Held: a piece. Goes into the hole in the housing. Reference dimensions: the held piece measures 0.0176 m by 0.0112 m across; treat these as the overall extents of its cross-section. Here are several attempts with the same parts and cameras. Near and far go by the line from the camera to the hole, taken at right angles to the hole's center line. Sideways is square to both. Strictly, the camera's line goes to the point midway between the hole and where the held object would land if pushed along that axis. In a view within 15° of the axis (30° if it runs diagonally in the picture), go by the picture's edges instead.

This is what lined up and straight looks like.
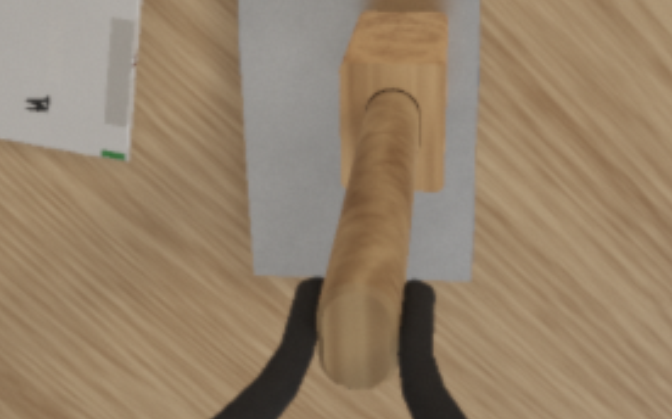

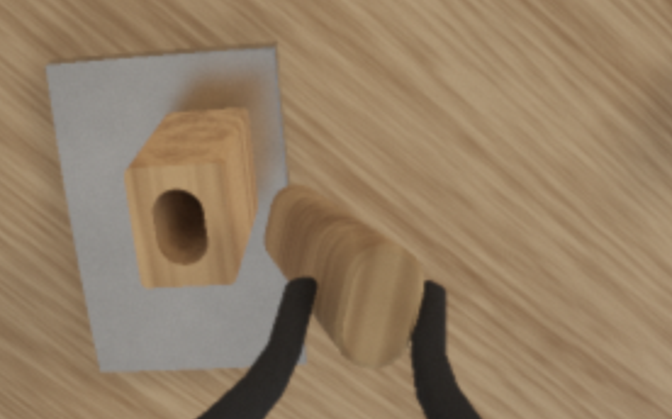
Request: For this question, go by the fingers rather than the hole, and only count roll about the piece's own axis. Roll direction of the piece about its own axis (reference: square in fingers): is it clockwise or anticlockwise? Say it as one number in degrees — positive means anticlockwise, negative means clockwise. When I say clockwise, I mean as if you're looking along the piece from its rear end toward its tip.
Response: -12
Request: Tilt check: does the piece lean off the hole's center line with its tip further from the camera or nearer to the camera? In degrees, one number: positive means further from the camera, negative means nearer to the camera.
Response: +18
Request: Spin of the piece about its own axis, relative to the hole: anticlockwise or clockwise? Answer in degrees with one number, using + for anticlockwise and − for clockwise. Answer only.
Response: -19
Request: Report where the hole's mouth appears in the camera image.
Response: (180, 227)

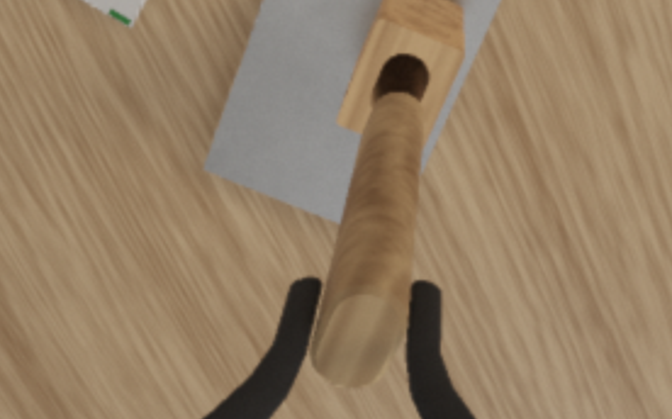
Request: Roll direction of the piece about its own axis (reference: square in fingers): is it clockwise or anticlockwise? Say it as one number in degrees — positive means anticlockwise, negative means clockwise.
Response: -22
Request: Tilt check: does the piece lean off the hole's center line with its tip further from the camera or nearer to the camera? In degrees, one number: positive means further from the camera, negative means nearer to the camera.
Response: 0
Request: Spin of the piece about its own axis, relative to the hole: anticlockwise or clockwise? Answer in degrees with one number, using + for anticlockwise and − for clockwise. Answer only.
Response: 0
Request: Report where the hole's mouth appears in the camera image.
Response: (399, 88)

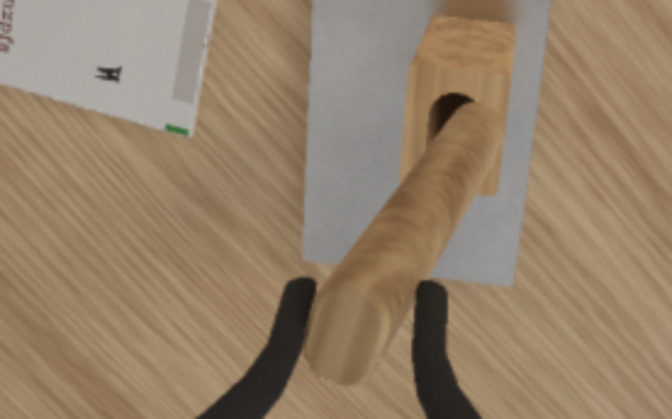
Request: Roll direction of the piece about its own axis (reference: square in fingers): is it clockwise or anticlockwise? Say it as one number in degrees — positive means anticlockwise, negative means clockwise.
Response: -17
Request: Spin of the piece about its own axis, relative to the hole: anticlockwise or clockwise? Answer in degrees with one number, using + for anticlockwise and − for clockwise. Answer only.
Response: -12
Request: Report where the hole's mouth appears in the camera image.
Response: (453, 131)

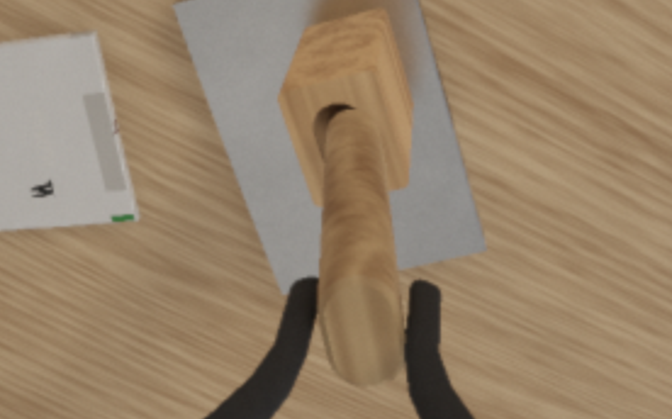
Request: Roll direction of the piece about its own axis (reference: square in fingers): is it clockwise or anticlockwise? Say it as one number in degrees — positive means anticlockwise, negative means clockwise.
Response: +10
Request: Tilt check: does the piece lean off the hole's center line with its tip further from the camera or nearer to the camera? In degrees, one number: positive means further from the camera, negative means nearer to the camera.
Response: +8
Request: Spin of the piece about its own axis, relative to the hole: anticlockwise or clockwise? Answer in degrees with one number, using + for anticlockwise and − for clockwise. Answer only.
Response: -6
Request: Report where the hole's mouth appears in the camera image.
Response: (343, 141)

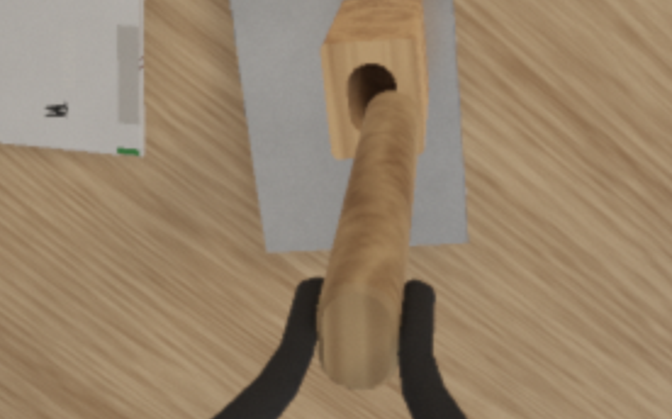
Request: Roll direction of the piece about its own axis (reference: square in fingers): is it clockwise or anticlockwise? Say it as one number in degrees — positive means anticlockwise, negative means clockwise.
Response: 0
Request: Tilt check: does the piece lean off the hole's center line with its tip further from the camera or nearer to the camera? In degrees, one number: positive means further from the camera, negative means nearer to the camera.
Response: 0
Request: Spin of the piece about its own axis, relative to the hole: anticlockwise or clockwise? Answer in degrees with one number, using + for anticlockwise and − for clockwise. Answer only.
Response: -5
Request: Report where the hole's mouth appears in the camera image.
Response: (372, 100)

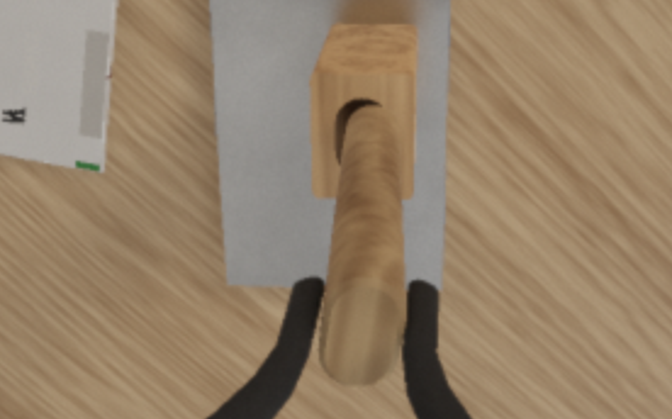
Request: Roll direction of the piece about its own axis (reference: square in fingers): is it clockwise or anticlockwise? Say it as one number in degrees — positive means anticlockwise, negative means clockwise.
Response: -10
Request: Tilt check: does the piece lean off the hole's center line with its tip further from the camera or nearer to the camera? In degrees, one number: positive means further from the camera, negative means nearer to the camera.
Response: +2
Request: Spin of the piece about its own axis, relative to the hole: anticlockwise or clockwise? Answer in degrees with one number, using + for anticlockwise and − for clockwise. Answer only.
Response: -10
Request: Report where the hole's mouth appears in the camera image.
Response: (362, 138)

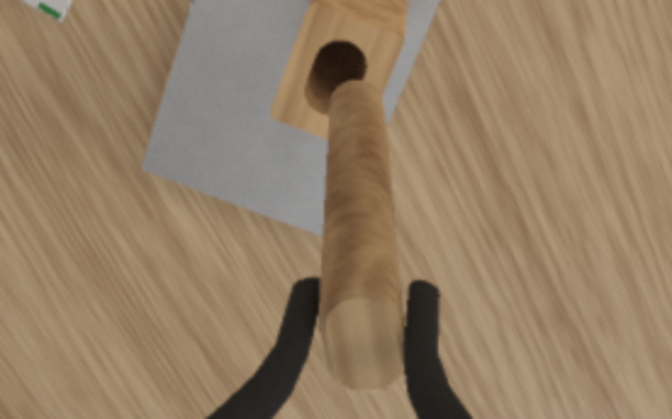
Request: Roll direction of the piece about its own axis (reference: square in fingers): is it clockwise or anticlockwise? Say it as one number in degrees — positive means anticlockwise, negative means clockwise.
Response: +8
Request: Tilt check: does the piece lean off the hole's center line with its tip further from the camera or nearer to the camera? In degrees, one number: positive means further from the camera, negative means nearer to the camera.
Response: -1
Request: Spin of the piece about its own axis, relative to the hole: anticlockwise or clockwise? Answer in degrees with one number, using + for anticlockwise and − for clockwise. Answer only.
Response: +29
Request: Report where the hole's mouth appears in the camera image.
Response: (335, 78)
